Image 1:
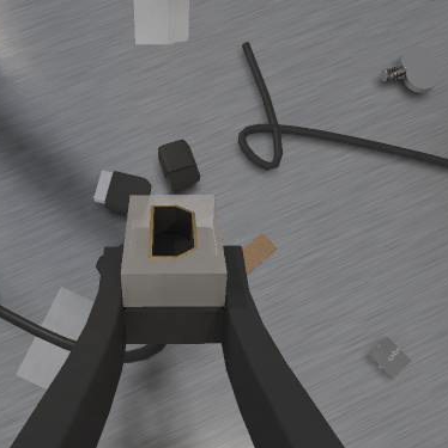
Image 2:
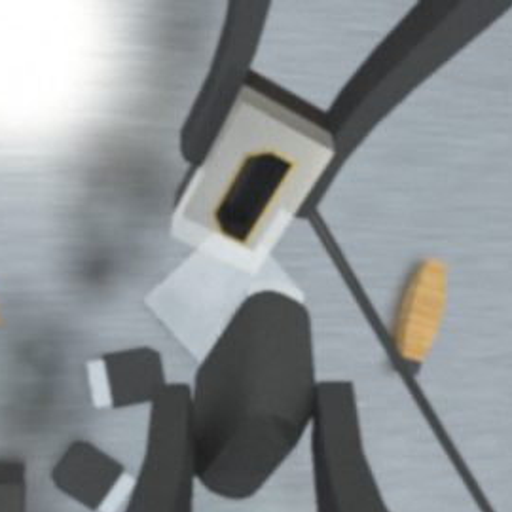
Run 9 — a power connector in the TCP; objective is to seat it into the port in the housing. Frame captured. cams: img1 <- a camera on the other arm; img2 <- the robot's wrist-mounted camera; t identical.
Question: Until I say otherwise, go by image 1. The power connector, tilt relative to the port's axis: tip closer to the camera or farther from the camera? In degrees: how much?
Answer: 0°
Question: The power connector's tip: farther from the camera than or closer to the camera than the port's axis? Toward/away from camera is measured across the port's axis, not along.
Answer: Farther
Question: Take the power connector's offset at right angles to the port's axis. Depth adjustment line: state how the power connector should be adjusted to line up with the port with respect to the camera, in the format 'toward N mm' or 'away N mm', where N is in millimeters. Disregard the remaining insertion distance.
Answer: toward 4 mm
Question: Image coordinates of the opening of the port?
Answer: (173, 229)
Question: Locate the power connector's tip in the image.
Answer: (162, 32)
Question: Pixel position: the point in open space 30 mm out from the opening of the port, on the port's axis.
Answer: (172, 113)
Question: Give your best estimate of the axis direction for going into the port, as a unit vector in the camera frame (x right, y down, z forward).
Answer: [0.01, 0.79, 0.62]
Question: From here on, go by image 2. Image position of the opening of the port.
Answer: (249, 195)
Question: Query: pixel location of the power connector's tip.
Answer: (250, 322)
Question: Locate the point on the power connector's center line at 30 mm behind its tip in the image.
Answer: (250, 423)
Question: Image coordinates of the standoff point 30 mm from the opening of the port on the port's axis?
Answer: (249, 263)
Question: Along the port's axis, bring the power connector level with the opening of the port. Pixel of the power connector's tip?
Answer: (249, 211)
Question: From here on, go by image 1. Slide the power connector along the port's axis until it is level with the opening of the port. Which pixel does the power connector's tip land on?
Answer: (164, 222)
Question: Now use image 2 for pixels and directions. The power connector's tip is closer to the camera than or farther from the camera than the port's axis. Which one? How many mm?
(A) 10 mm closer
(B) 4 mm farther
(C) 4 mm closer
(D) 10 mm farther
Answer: B
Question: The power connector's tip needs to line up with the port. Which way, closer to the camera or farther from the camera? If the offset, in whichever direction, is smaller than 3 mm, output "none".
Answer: Closer
